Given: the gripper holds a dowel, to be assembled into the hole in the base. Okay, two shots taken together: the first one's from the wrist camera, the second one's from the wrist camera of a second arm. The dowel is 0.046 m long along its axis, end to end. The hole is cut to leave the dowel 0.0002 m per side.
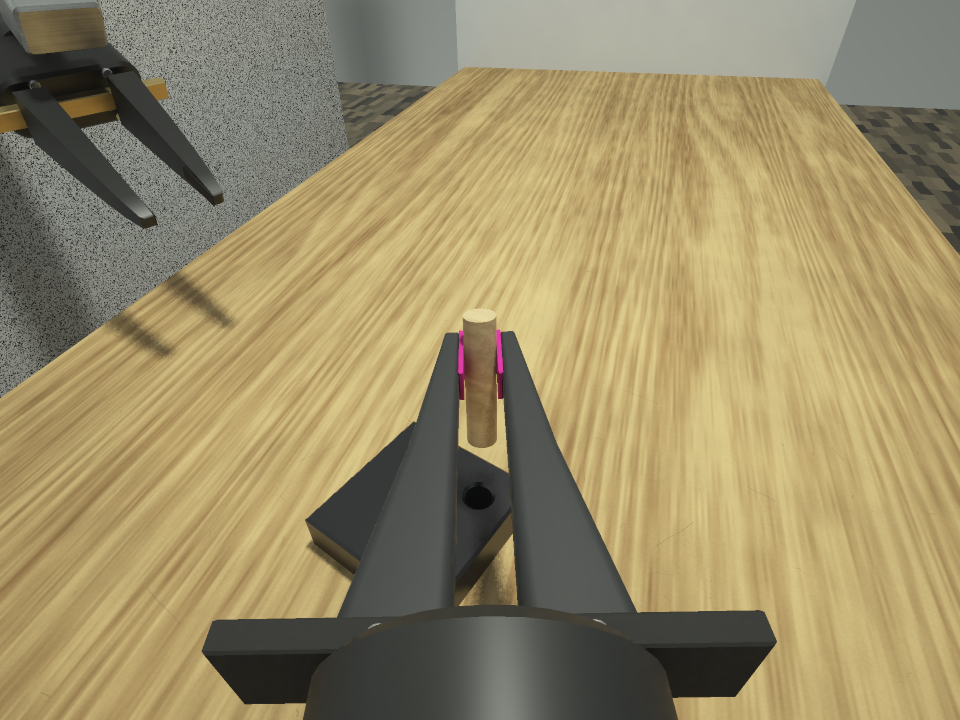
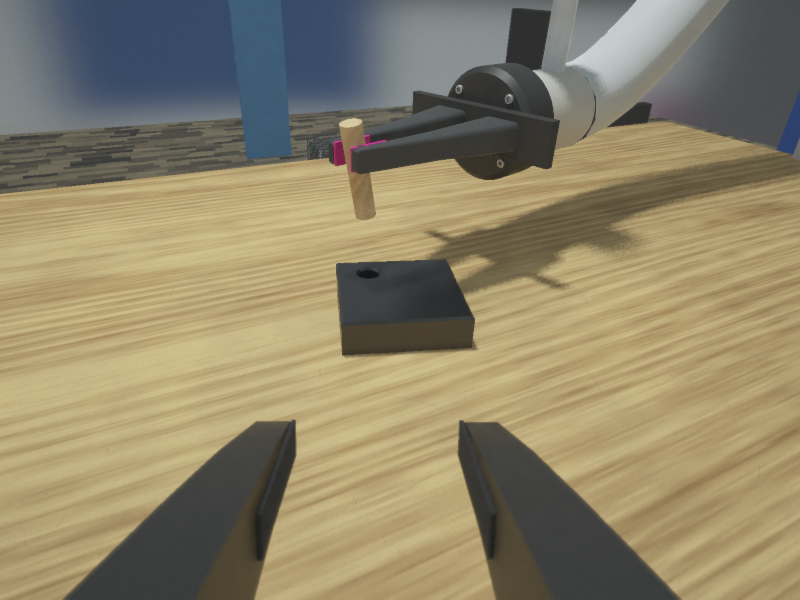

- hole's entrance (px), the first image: [478, 495]
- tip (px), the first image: [482, 438]
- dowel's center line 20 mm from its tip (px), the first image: [481, 388]
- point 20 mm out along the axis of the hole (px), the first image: [477, 461]
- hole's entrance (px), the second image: [368, 272]
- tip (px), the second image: [365, 214]
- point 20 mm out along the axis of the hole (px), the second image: [368, 237]
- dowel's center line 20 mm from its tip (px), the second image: [359, 177]
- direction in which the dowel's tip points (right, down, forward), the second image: [0.10, 0.78, 0.62]
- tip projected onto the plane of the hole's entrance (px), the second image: [365, 271]
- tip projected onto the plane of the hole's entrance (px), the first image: [483, 495]
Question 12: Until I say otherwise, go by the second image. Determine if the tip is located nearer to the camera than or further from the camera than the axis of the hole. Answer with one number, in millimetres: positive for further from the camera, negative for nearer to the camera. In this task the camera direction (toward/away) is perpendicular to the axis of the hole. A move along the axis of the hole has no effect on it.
1.3
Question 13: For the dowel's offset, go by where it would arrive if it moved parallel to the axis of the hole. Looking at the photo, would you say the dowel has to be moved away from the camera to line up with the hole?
No
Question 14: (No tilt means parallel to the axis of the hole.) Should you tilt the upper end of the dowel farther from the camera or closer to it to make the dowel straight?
farther
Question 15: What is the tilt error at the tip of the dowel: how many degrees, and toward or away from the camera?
7° away from the camera
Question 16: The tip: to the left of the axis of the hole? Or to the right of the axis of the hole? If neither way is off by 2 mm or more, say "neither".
neither
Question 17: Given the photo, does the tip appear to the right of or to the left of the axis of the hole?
left
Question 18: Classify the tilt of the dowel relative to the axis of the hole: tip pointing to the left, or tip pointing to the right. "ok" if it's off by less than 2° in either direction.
right
